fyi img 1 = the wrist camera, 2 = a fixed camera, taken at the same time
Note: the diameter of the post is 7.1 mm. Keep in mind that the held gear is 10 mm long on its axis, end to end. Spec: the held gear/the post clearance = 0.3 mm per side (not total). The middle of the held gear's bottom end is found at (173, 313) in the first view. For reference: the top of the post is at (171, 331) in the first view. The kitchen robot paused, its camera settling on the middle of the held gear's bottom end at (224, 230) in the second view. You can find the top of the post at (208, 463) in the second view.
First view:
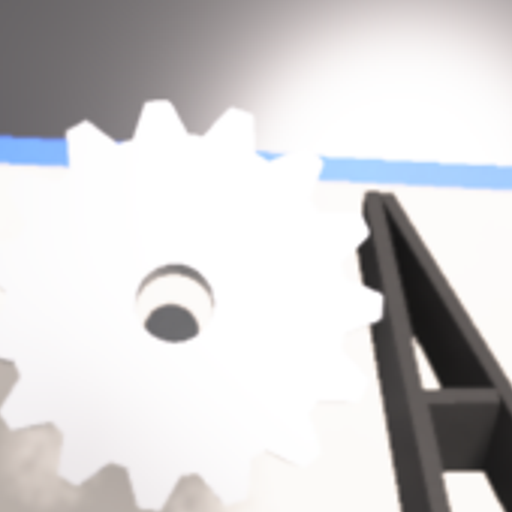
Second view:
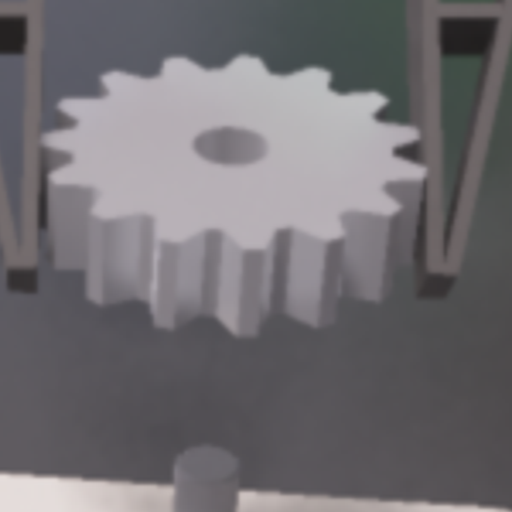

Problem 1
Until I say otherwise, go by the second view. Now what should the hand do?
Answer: Shift the held gear 0.5 mm toward the viewer. Then guide it straight on.
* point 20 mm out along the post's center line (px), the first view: (174, 316)
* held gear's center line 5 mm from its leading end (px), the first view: (174, 308)
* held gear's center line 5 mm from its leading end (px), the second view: (227, 187)
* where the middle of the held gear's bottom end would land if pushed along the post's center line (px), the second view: (209, 460)
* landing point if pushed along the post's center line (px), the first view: (169, 336)
